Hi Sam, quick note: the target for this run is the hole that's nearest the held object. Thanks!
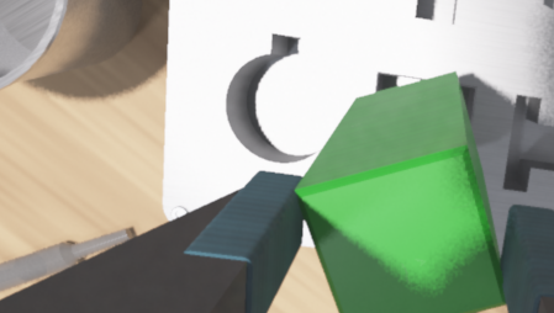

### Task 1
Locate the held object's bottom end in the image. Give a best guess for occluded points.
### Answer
[420, 133]
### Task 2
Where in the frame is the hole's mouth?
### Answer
[421, 129]
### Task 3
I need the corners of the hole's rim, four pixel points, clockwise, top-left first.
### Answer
[378, 73], [475, 88], [462, 183], [368, 170]
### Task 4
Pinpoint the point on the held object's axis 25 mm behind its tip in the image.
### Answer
[418, 152]
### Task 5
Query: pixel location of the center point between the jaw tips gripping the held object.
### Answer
[406, 225]
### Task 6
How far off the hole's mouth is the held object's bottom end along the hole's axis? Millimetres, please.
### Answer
Can't tell exactly from nearly end-on: about 8 to 35 mm. A look from the side would help.
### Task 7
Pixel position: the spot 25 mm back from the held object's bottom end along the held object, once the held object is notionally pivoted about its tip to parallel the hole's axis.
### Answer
[420, 140]
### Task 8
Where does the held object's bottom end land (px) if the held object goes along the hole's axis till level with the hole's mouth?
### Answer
[421, 129]
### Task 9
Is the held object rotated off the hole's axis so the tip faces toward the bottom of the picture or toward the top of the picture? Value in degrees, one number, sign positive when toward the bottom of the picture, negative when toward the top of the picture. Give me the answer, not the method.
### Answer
-7
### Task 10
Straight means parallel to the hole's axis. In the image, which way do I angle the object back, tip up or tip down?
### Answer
Tip down
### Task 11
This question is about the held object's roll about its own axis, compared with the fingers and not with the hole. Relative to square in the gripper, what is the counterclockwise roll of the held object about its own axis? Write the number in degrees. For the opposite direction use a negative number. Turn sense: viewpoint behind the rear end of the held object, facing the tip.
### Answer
+23
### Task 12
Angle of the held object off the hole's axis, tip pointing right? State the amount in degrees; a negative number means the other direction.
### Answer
+1
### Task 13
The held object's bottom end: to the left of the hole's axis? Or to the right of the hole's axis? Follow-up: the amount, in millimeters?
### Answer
0 mm
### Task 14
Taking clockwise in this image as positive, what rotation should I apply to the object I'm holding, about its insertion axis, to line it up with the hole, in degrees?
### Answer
+23°
